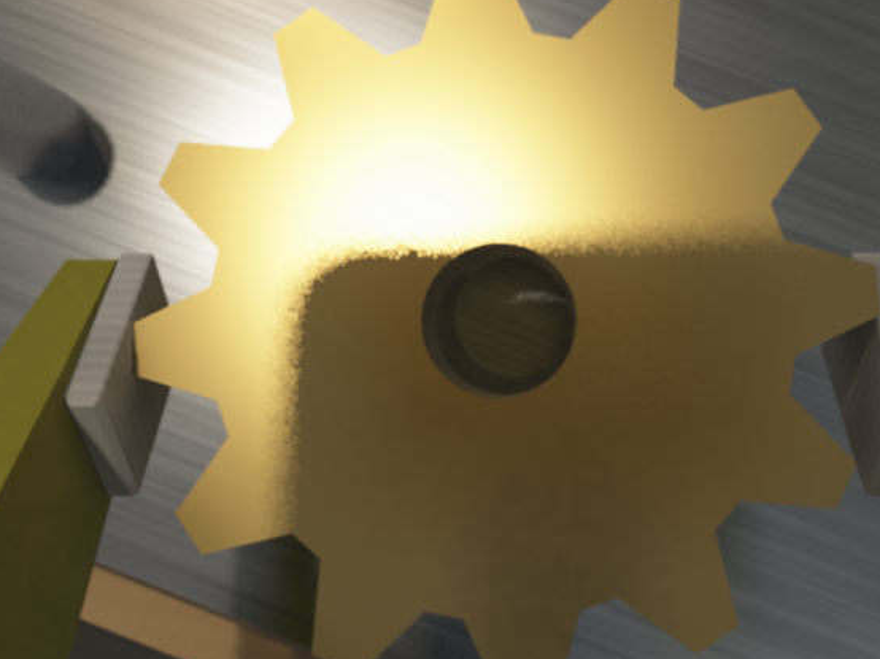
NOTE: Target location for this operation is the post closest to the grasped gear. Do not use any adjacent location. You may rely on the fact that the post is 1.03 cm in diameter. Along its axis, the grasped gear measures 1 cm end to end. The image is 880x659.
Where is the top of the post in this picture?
[515, 316]

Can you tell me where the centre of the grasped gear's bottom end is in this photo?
[504, 325]

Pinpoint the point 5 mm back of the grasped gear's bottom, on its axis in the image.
[501, 322]

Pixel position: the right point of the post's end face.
[575, 316]

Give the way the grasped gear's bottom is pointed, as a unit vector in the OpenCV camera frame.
[0.04, 0.08, 1.00]

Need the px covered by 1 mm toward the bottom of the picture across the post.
11.8

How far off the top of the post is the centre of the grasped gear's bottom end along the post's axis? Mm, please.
Hard to tell when looking along the axis: probably 5 to 16 mm. A side view would settle it.

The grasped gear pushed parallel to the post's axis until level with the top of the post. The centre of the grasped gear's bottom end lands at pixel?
[504, 326]

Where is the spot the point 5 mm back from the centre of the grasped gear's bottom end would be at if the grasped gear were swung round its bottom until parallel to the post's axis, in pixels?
[504, 324]

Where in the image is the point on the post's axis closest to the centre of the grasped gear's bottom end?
[516, 314]

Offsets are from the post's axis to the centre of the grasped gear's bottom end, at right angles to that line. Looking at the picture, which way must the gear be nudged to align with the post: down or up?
Up

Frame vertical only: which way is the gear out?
Toward the bottom

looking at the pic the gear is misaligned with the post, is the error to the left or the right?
to the left

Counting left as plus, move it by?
-0.9 mm

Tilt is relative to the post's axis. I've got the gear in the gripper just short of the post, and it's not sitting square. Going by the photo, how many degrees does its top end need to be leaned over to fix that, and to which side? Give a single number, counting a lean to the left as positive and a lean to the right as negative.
-2.5°

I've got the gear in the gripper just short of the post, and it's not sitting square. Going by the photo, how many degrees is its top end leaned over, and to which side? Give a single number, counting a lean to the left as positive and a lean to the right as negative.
2.5°
